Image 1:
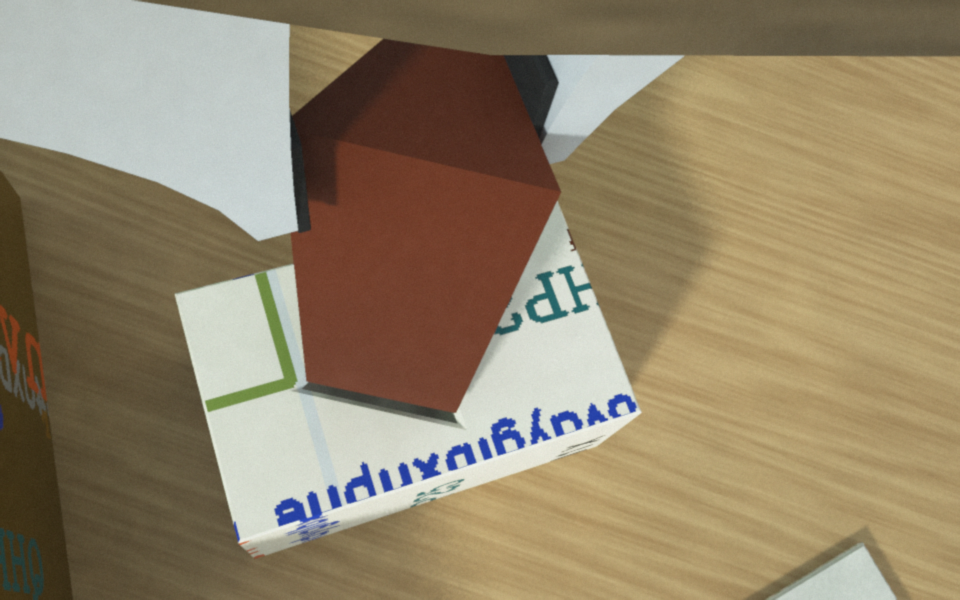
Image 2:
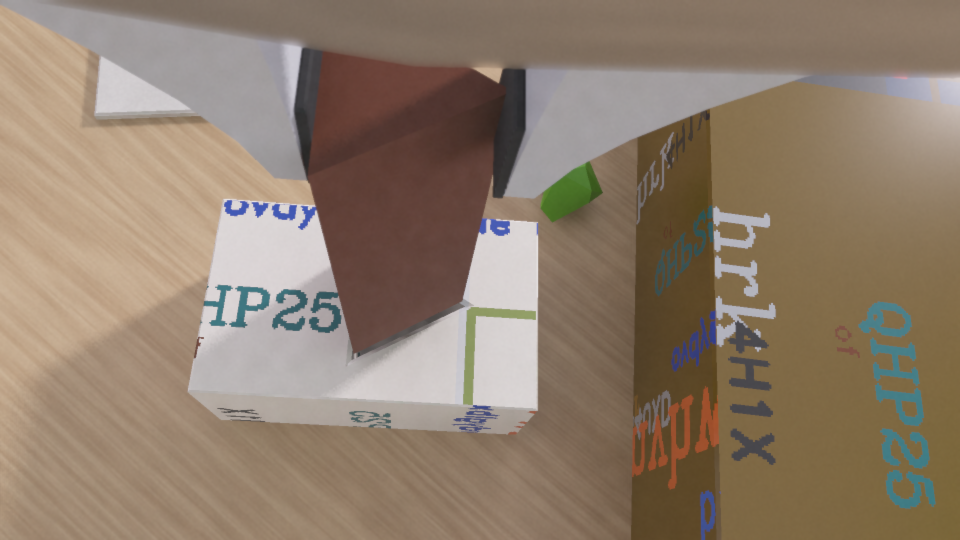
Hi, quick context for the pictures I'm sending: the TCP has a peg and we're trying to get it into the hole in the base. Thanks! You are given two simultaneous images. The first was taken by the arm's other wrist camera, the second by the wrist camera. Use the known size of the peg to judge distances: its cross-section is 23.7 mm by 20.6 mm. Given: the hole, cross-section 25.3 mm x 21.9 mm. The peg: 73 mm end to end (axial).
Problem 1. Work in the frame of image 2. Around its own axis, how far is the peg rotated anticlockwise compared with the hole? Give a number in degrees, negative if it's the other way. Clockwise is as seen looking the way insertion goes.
1

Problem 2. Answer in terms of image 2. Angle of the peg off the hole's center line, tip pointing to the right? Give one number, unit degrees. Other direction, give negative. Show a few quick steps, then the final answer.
Tip at (393, 297)
50 mm back along its center line: (389, 181)
If it were straight, that would be at (392, 174)
The difference has a component of 3.4 px to the left
At about 7.42 px/mm, that's 3.4 / 7.42 = 0.5 mm
Its tail end leans asin(0.5 / 50) = 1° that way, so its tip points to the right
So: 1

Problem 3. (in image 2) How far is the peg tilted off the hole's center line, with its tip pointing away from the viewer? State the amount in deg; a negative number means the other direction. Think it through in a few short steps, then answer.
If it were straight, the peg would be seen about 20° from end-on
It's seen about 18° from end-on
Its tail end leans 20 - 18 = 2° toward the viewer, so its tip points away from the viewer
So: 2

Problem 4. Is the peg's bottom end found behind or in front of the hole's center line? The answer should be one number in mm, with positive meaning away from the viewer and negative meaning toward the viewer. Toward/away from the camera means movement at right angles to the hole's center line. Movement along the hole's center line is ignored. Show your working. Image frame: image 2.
Image 2: tip at (393, 297), hole at (393, 300)
Image 1: tip at (390, 356), hole at (390, 361)
Let g be the gap along the axis, d the offset away from image 2's camera, and s the offset to the right in image 2
s ≈ 0.0 mm
In image 2 it looks 0.6 mm out along the axis: 0.33 g + 0.94 d = 0.6
In image 1 it looks 0.8 mm out along the axis: 0.28 g - 0.81 d - 0.52 s = 0.8
Solving: g = 2.3 mm, d = -0.2 mm
So: -0.2

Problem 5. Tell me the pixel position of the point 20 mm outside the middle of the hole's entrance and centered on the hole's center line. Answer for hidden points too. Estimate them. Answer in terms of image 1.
(398, 321)

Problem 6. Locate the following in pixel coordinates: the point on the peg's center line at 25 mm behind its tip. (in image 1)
(401, 298)

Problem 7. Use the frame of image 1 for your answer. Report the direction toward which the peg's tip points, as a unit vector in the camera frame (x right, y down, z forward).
[-0.15, 0.36, 0.92]

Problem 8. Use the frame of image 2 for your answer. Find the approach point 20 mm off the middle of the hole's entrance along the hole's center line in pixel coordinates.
(393, 262)

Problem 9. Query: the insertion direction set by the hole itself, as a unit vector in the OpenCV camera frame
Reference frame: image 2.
[-0.10, 0.37, 0.92]

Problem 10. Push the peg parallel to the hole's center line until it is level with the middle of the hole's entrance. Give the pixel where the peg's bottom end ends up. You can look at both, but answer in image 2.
(393, 301)

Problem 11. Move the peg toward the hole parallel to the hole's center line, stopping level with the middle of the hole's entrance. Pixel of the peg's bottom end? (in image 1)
(390, 360)
